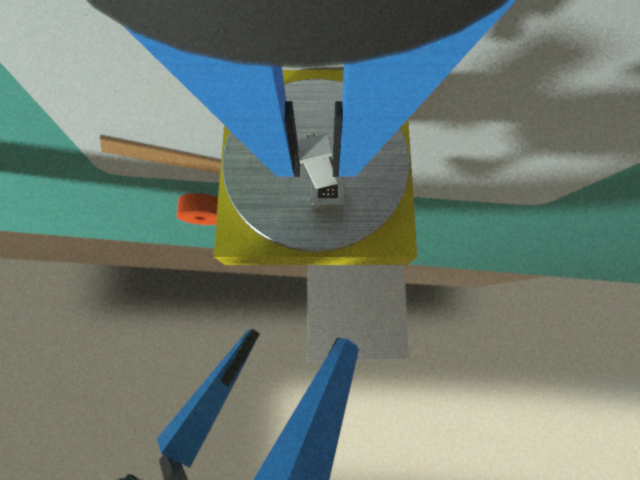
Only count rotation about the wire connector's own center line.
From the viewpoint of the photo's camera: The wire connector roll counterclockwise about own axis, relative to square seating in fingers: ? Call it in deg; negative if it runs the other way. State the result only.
11.2
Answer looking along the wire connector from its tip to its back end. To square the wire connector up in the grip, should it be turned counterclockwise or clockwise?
Counterclockwise
